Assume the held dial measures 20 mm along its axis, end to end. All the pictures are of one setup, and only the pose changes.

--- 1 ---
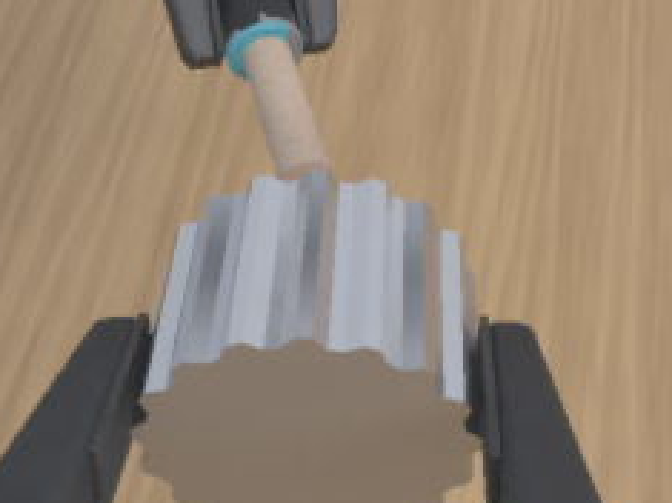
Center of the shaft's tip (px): [306, 180]
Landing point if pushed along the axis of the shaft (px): [286, 168]
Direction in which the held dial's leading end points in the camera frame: [0.01, -0.62, 0.79]
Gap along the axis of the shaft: 17.1 mm

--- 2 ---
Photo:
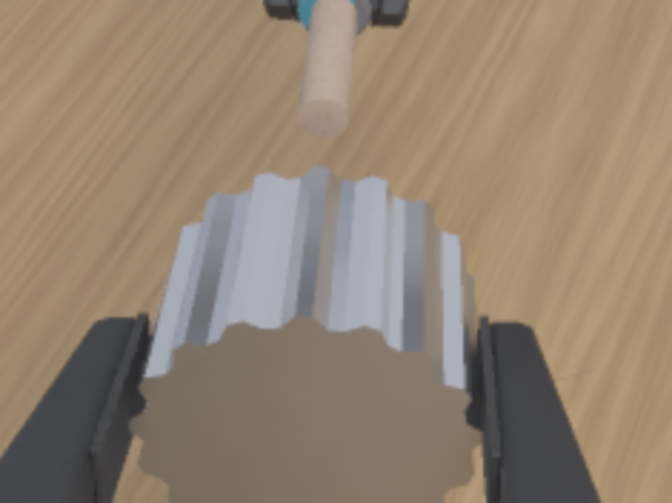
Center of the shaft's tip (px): [322, 119]
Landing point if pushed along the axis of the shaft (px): [337, 117]
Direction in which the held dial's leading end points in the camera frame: [0.02, -0.54, 0.84]
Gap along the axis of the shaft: 28.6 mm

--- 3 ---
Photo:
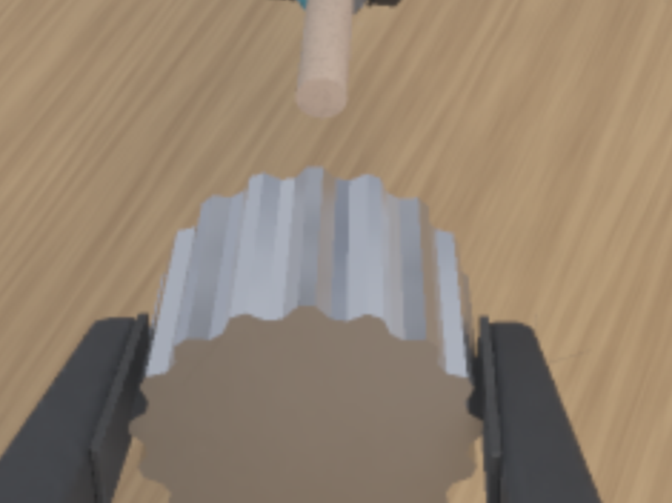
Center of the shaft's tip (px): [321, 98]
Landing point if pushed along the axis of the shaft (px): [330, 116]
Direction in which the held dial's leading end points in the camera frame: [-0.03, -0.50, 0.87]
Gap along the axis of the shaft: 28.9 mm

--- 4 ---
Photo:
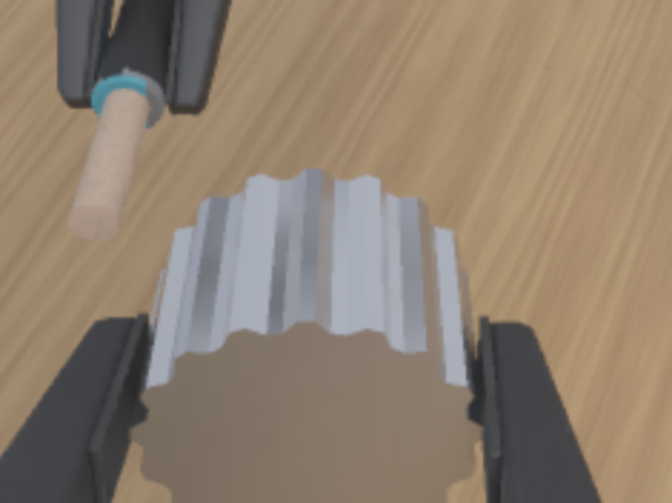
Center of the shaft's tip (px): [93, 223]
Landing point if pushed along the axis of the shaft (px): [324, 147]
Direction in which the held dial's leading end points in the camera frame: [-0.03, -0.56, 0.83]
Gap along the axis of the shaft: 22.3 mm
